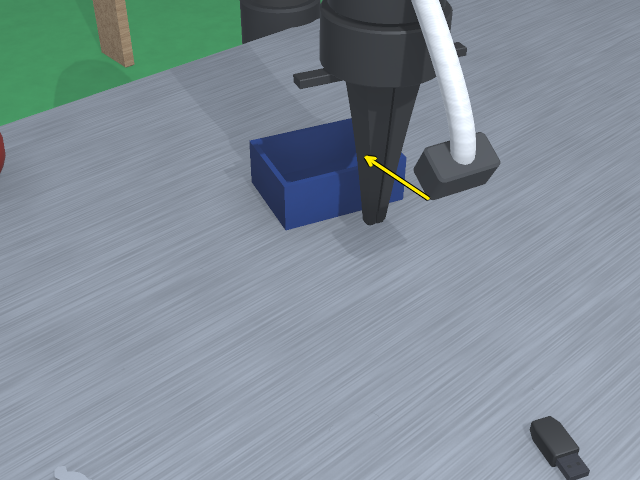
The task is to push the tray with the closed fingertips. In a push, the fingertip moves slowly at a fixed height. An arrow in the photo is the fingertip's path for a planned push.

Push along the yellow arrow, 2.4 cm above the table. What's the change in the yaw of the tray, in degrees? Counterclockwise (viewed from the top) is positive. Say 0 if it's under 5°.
25
